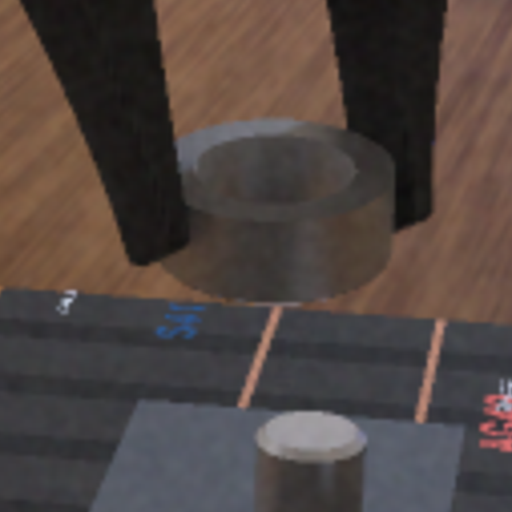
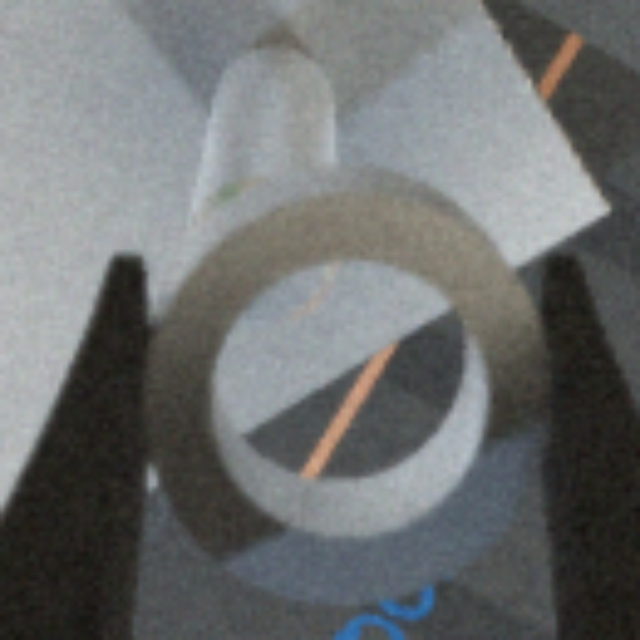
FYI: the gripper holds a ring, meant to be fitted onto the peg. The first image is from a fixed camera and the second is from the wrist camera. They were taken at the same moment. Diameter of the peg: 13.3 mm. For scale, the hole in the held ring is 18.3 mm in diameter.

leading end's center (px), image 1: [273, 250]
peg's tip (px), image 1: [311, 430]
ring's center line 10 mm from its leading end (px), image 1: [274, 171]
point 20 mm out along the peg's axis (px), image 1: [317, 274]
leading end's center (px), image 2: [339, 353]
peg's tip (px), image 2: [261, 257]
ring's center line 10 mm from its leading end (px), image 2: [349, 397]
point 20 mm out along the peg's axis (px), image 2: [253, 347]
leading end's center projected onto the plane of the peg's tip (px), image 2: [335, 242]
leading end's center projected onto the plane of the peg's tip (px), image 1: [267, 441]
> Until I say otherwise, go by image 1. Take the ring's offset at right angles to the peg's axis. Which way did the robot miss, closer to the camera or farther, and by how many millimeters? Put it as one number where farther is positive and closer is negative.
-3.7 mm
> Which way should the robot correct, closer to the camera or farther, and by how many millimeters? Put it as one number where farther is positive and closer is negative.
+3.7 mm
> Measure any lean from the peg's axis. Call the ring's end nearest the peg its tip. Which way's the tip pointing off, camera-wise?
Away from the camera.
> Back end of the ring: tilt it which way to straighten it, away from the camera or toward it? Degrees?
Away from the camera, 6°
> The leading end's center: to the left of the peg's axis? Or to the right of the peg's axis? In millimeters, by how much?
left, 5.2 mm
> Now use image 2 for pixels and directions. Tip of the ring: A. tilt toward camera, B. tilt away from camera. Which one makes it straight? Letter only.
A
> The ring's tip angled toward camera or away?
away
